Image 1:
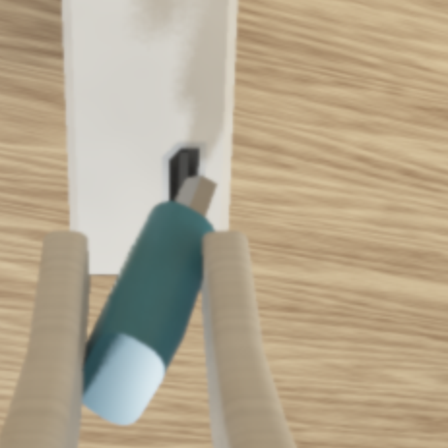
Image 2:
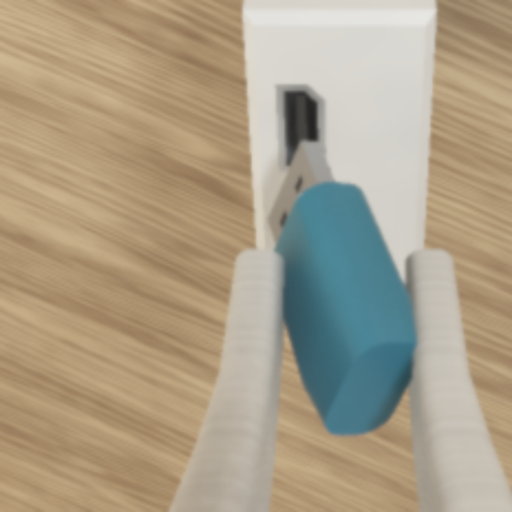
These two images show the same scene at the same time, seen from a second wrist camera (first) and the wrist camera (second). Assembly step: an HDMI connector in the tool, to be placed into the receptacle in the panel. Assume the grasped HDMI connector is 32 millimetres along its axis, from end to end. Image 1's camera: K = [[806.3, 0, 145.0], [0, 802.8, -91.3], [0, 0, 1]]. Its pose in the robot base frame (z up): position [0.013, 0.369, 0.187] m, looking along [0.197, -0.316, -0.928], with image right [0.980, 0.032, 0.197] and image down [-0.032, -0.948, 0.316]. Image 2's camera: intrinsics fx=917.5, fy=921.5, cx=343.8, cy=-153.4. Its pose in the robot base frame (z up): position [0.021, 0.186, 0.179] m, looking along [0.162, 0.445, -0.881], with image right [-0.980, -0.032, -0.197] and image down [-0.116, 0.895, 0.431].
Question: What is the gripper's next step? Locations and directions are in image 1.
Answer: Tilt the HDMI connector's rear end 17.7° right, pivoting on its tip. Roll it 22.0° counterclockwise, as seen from its rear end. Shift the HDMI connector 0.2 cm to the far side. Then push it straight in.
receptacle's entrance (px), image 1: [183, 184]
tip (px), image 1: [187, 206]
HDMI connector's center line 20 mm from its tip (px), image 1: [148, 303]
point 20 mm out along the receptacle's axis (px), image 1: [190, 275]
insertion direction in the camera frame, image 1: [0.00, -0.32, 0.95]
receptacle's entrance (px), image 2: [301, 128]
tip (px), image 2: [298, 180]
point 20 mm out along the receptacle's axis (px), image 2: [294, 240]
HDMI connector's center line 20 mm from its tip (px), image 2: [340, 298]
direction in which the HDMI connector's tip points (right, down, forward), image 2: [-0.30, -0.41, 0.86]
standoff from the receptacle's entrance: 0.8 cm
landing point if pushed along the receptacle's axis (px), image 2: [300, 139]
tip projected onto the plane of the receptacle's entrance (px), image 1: [185, 174]
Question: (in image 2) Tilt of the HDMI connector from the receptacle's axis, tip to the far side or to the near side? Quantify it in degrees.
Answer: 1.6° to the far side
